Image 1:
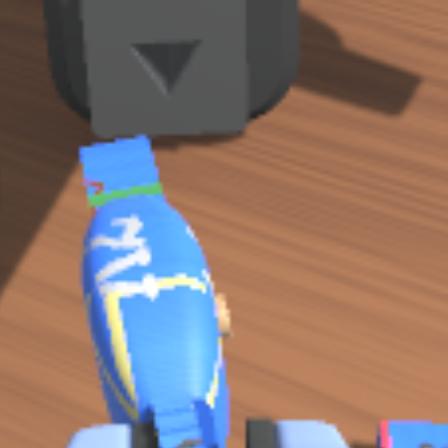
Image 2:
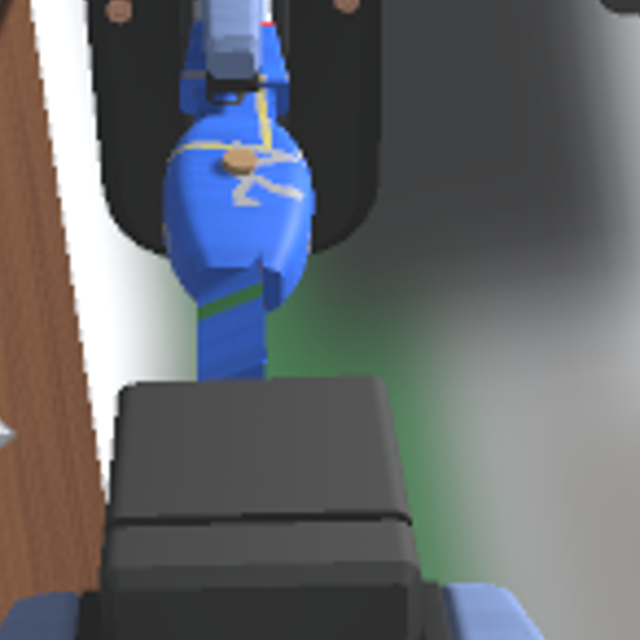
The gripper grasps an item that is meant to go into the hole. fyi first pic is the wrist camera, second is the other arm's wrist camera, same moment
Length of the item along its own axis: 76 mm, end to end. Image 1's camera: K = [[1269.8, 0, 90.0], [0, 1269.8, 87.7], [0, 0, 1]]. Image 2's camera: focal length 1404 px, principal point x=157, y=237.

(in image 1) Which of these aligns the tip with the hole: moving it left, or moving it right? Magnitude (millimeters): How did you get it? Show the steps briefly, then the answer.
Tip at x=116, y=157, hole at x=166, y=61
Gap along the axis ≈ 22.6 mm
Pushed straight in, it lands at x=120, y=70
Its miss has a component of 46.0 px left
Scale that way ≈ 7.34 px/mm
Offset = 46.0 / 7.34 = 6.3 mm
=> 6.3 mm right

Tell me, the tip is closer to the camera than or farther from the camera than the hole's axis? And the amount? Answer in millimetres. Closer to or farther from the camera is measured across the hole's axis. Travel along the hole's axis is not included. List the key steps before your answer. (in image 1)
Image 1: tip at x=116, y=157, hole at x=166, y=61
Image 2: tip at x=242, y=388, hole at x=254, y=478
Let g be the gap along the axis, d the offset away from image 1's camera, and s the offset to the right in image 1
s ≈ -6.3 mm
In image 1 it looks 11.5 mm out along the axis: 0.46 g + 0.89 d + 0.03 s = 11.5
In image 2 it looks 9.4 mm out along the axis: 0.63 g - 0.05 d + 0.77 s = 9.4
Solving: g = 22.7 mm, d = 1.4 mm
=> 1.4 mm farther

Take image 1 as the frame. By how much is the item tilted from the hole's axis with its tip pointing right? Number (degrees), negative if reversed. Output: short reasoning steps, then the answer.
Tip at x=116, y=157
30 mm back along its center line: x=149, y=311
If it were straight, that would be at x=108, y=315
The difference has a component of 41.0 px right
At about 9.96 px/mm, that's 41.0 / 9.96 = 4.1 mm
Its back end leans asin(4.1 / 30) = 8° that way, so its tip points left
=> -8

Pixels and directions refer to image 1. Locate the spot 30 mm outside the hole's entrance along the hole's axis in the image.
x=168, y=182

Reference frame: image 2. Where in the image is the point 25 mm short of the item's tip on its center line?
x=238, y=244

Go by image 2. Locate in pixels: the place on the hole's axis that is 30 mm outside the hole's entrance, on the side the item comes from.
x=247, y=300

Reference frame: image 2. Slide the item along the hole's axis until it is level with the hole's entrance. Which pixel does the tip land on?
x=246, y=533

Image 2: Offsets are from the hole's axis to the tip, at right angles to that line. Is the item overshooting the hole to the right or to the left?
left
